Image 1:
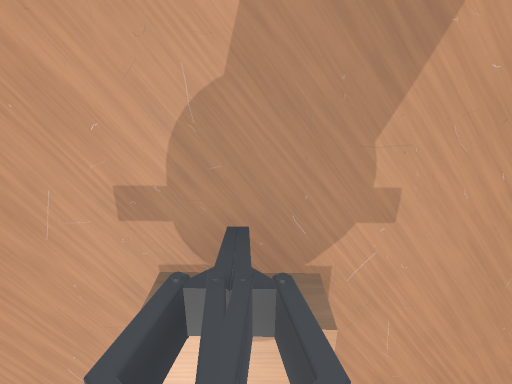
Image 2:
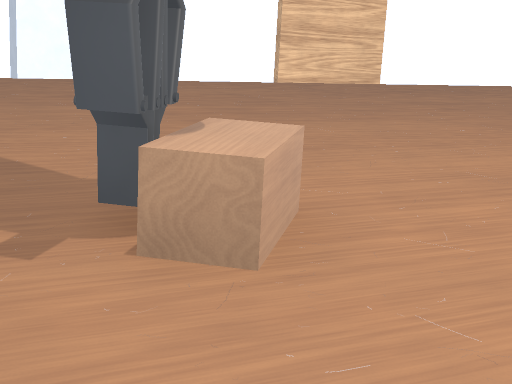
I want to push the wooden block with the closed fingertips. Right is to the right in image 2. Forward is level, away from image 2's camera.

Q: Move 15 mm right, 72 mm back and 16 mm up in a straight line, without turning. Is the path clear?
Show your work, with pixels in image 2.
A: Path of the gripper's tip: [127, 202] to [135, 209]
Height above the table: 8 mm to 24 mm
After 29 mm, a finger hits the wooden block at [156, 208].
Answer: No.
